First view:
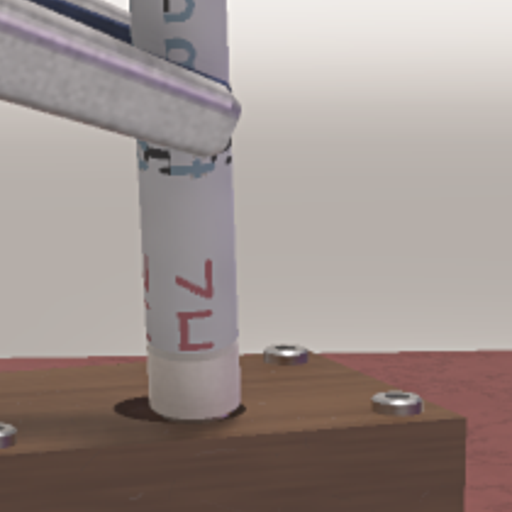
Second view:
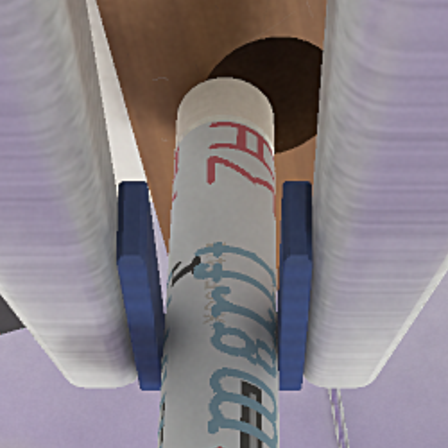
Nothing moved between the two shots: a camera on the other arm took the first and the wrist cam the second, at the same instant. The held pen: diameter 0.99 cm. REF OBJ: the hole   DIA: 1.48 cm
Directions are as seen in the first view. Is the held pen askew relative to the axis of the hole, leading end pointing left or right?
right
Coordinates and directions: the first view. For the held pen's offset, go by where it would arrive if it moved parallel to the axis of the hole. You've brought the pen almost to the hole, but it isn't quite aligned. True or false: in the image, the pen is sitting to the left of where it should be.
False
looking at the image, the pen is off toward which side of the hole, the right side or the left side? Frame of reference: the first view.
the right side
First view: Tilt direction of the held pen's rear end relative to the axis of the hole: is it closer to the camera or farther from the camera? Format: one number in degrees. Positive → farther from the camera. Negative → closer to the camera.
-11
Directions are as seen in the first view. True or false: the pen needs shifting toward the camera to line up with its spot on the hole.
False
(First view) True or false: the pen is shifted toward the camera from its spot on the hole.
True
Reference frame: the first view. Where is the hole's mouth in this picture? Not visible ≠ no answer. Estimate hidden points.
[179, 408]
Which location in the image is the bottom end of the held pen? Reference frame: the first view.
[195, 409]
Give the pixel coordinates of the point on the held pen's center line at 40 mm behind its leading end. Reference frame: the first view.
[180, 54]
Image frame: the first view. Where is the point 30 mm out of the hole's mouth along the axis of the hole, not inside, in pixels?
[179, 140]
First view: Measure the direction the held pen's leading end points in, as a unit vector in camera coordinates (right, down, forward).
[0.09, 0.93, 0.36]
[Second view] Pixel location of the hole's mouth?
[270, 97]
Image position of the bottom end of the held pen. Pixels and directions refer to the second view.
[225, 114]
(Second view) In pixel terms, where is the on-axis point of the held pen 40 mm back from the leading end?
[220, 374]
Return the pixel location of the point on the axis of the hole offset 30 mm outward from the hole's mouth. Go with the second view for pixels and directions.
[335, 295]
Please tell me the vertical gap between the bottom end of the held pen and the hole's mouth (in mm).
0.9 mm
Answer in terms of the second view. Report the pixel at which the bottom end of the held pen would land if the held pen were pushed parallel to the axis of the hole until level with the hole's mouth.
[223, 109]
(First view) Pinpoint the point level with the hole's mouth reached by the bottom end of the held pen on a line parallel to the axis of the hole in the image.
[195, 417]
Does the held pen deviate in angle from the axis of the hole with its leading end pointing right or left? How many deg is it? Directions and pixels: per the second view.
right, 9°
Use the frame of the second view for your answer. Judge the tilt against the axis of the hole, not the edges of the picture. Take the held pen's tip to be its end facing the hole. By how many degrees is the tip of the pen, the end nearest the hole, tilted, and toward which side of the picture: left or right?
9° to the right
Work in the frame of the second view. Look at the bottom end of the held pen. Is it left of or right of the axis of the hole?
left
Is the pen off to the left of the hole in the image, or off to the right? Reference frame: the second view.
It's off to the left.
